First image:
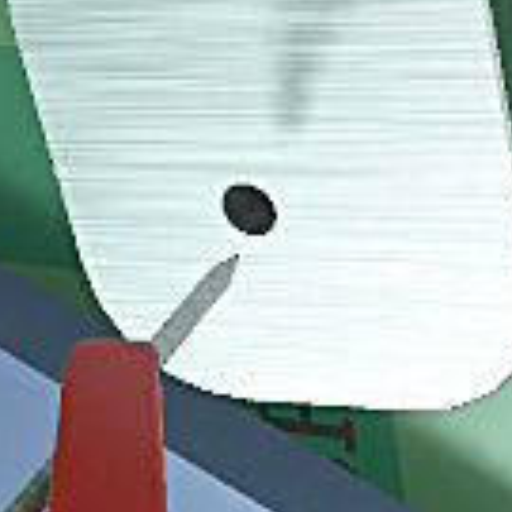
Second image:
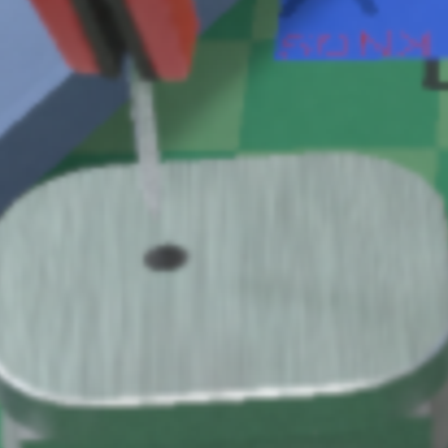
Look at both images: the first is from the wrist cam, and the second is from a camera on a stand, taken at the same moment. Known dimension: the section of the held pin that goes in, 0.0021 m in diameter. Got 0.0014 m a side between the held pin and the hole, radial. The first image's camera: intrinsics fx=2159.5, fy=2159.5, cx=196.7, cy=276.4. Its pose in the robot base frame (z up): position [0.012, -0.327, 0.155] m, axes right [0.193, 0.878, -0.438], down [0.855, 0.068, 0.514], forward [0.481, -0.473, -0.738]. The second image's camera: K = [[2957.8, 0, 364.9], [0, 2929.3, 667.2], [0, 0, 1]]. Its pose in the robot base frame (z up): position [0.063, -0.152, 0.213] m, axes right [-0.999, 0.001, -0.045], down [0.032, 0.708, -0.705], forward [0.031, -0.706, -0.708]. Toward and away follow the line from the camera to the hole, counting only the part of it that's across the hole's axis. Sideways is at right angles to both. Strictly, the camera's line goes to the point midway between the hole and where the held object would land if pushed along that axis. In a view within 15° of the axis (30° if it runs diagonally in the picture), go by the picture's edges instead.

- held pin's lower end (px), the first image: [237, 255]
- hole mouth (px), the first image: [249, 209]
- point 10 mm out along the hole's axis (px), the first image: [195, 272]
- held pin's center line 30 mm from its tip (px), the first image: [51, 478]
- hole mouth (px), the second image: [166, 258]
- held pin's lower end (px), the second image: [155, 220]
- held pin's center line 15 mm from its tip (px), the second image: [141, 101]
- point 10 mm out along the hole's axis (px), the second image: [157, 182]
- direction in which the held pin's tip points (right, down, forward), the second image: [0.04, 0.71, 0.71]
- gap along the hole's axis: 7 mm
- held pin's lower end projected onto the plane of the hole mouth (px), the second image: [161, 269]
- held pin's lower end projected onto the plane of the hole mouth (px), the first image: [272, 215]

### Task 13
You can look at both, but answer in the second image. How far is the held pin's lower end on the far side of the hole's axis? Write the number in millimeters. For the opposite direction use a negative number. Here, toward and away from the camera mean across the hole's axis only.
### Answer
-2

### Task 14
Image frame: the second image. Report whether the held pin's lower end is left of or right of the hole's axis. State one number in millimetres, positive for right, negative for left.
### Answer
-1

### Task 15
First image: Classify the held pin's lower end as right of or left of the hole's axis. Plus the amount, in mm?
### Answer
right, 2 mm
